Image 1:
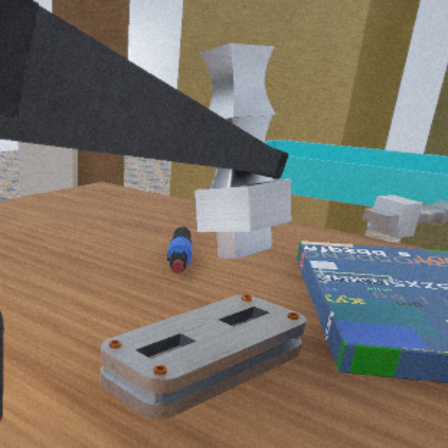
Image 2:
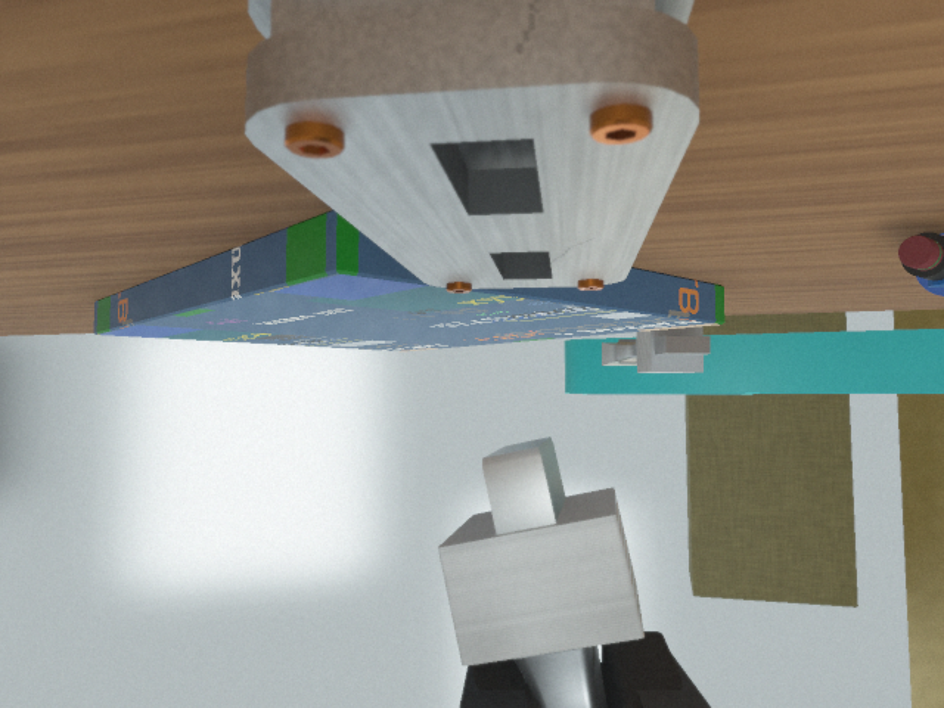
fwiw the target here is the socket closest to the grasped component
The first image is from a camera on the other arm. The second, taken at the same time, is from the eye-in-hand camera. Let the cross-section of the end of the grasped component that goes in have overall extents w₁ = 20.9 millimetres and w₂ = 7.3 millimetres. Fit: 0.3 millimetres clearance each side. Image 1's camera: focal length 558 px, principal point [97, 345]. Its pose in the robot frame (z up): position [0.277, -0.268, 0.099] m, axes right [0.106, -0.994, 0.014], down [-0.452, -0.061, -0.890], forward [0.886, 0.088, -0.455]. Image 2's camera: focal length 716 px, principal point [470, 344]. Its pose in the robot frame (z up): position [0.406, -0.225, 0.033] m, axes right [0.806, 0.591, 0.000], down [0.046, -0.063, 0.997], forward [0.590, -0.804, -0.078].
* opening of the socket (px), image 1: [244, 316]
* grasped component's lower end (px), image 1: [245, 253]
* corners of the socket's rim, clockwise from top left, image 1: [217, 319], [254, 306], [270, 312], [234, 326]
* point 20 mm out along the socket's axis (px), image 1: [251, 265]
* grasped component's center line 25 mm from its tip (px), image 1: [242, 178]
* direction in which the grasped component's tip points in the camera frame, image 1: [0.12, 0.95, 0.30]
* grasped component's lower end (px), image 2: [519, 446]
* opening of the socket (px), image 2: [523, 267]
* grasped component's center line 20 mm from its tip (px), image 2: [552, 595]
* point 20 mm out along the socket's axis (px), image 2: [524, 405]
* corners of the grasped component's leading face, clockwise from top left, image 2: [482, 458], [505, 446], [550, 436], [537, 446]
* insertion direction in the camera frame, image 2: [0.00, -1.00, 0.08]
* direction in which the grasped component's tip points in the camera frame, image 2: [-0.21, -0.97, 0.10]
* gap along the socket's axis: 25.6 mm
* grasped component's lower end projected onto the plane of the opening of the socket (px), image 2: [518, 260]
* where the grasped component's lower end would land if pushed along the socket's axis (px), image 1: [236, 319]
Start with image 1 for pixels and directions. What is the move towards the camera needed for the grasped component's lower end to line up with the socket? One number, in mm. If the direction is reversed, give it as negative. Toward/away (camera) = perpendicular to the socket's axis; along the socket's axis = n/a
-4.6
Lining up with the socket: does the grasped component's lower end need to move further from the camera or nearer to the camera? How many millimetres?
further, 4.6 mm
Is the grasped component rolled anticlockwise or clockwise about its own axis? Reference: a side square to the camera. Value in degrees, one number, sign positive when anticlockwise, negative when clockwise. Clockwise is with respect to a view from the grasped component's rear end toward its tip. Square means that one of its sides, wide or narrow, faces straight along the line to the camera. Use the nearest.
-36
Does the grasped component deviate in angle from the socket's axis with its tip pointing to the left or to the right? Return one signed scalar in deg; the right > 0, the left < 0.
10
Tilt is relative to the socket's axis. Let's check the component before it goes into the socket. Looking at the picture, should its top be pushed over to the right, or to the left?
Right
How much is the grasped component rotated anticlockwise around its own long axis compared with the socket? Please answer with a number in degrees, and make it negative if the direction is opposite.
3
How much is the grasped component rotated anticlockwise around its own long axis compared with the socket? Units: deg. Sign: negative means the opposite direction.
3
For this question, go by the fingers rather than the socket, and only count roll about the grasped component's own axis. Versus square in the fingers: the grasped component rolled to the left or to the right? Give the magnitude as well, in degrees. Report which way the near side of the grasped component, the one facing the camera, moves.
right, 11 degrees
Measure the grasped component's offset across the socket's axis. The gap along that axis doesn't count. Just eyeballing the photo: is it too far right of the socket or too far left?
It's too far left.
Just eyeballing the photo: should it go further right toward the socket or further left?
It should go further right.
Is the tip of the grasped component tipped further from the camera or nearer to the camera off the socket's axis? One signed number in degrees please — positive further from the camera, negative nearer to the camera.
-7
